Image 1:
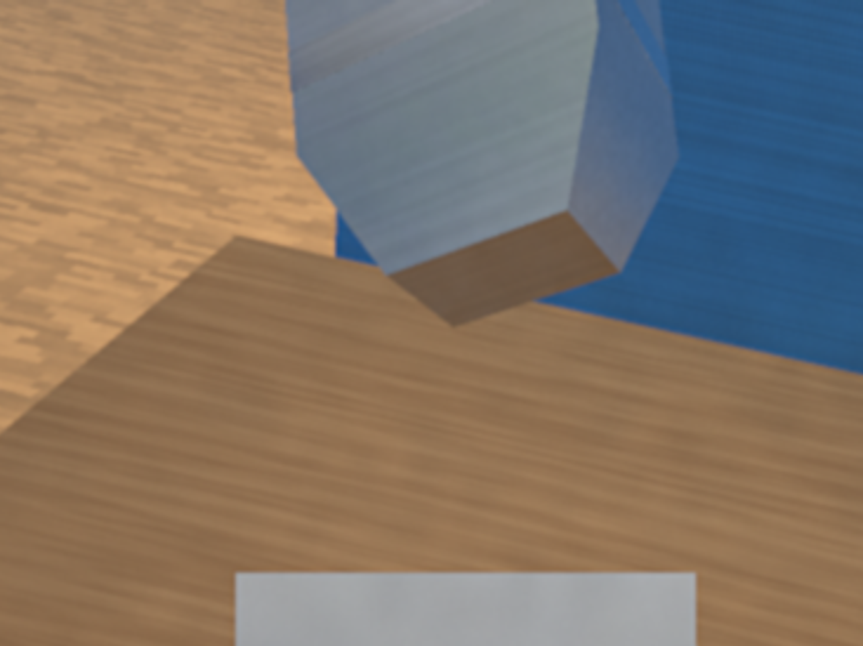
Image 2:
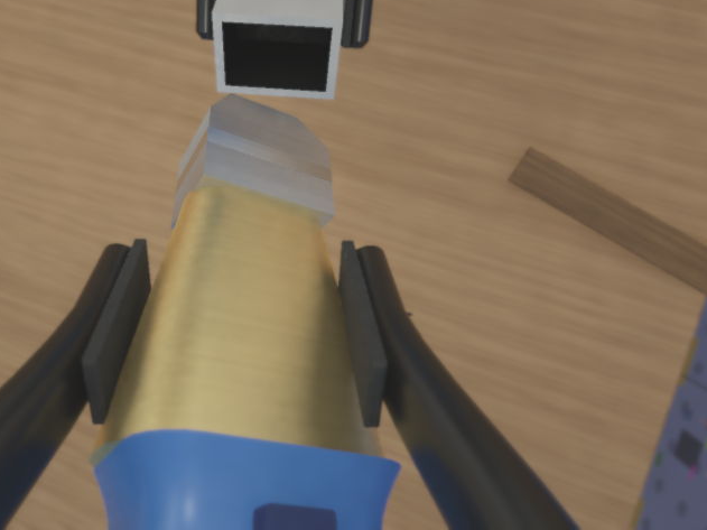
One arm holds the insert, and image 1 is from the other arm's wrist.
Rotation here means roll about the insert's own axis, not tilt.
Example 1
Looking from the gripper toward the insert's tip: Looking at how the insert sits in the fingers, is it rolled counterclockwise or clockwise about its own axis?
clockwise
